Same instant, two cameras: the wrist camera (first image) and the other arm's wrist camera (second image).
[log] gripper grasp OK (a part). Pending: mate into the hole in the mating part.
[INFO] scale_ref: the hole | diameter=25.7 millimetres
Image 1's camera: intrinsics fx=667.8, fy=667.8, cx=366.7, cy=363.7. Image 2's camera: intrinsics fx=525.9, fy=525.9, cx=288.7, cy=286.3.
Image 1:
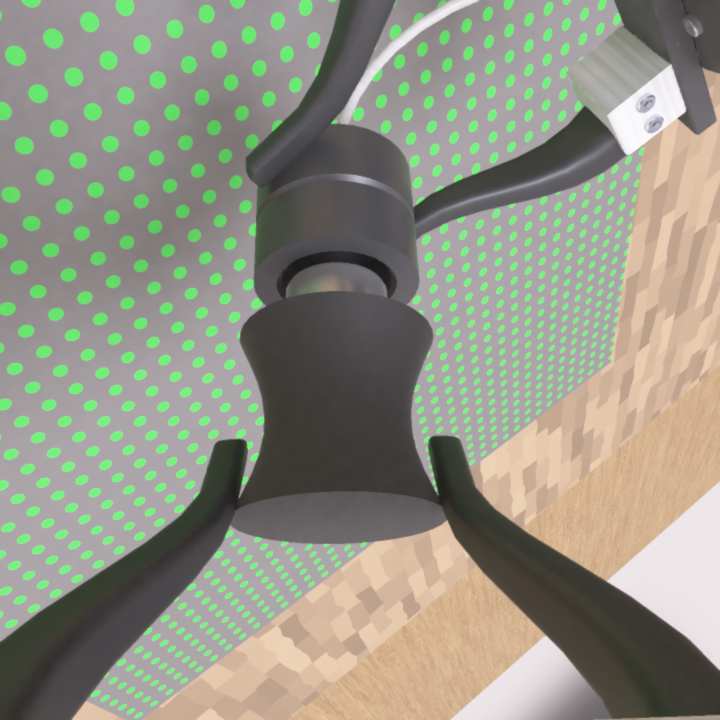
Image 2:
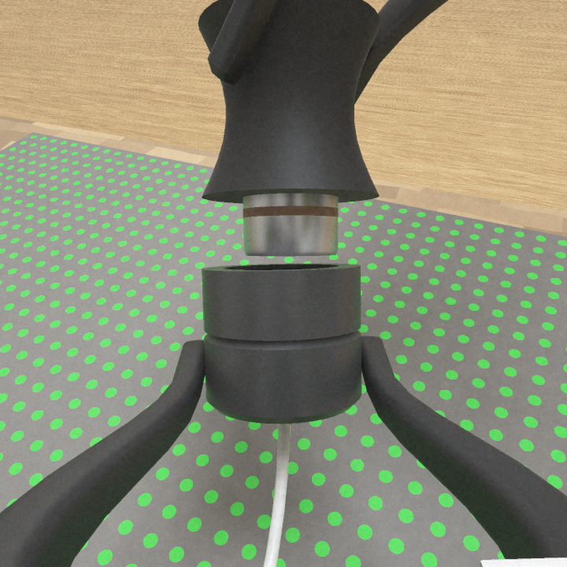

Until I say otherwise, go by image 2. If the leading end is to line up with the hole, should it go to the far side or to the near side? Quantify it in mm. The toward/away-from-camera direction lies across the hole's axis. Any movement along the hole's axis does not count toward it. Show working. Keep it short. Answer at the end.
Image 2: leading end at (290, 255), hole at (281, 266)
Image 1: leading end at (336, 290), hole at (337, 286)
Let g be the gap along the axis, d the offset away from image 2's camera, and s the offset to the right in image 2
s ≈ 2.4 mm
In image 2 it looks 2.7 mm out along the axis: 1.0 g + 0.05 d = 2.7
In image 1 it looks -0.1 mm across the axis (right is positive): -0.81 d - 0.58 s = -0.1
Solving: g = 2.8 mm, d = -1.6 mm
Answer: 1.6 mm to the far side

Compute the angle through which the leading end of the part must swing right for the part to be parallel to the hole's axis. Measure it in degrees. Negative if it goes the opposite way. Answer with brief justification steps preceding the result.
Leading end at (290, 255)
50 mm back along its center line: (289, 38)
If it were straight, that would be at (286, 38)
The difference has a component of 2.9 px right
At about 4.33 px/mm, that's 2.9 / 4.33 = 0.7 mm
Its back end leans asin(0.7 / 50) = 1° that way, so its leading end points left
Answer: +1

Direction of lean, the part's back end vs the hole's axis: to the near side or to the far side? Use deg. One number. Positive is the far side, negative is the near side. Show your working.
Leading end at (290, 255)
50 mm back along its center line: (289, 38)
If it were straight, that would be at (286, 38)
The difference has a component of 0.3 px to the far side
At about 1.67 px/mm, that's 0.3 / 1.67 = 0.2 mm
Its back end leans asin(0.2 / 50) = 0° that way
Answer: 0

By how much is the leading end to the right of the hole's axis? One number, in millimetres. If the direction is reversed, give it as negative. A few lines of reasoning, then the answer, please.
Leading end at (290, 255), hole at (281, 266)
Gap along the axis ≈ 2.8 mm
Pushed straight in, it lands at (291, 266)
Its miss has a component of 9.8 px right
Scale that way ≈ 4.15 px/mm
Offset = 9.8 / 4.15 = 2.4 mm
Answer: +2.4
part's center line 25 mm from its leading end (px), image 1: (337, 391)
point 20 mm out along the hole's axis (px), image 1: (338, 364)
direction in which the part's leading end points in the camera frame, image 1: [-0.03, -0.89, 0.45]
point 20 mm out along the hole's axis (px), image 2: (279, 183)
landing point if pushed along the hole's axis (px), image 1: (336, 279)
